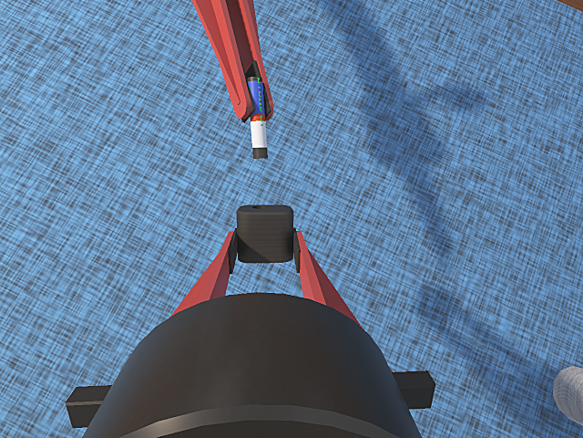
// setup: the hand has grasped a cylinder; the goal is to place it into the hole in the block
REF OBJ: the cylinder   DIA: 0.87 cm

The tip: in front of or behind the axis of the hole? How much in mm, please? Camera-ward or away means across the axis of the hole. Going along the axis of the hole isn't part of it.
Hard to tell from this view: probably between 4.0 mm in front and 10.0 mm behind. A closer look or another angle would help.
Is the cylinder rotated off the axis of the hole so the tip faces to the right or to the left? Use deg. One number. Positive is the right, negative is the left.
3
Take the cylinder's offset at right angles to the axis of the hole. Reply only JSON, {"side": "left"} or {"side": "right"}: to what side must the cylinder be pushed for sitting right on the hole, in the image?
{"side": "left"}
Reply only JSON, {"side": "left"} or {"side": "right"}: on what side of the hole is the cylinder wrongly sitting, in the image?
{"side": "right"}
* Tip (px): (260, 158)
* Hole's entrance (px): (259, 207)
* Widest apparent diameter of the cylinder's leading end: 14 px
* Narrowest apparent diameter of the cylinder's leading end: 0 px
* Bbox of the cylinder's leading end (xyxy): [253, 158, 267, 158]
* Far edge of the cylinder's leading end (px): (260, 158)
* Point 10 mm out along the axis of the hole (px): (259, 191)
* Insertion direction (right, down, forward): [-0.01, 0.97, 0.24]
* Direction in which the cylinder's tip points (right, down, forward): [0.05, 0.98, 0.21]
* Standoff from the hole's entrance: 30.1 mm
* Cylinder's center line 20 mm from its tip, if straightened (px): (260, 123)
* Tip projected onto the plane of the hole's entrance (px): (261, 207)
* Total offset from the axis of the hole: 1.7 mm
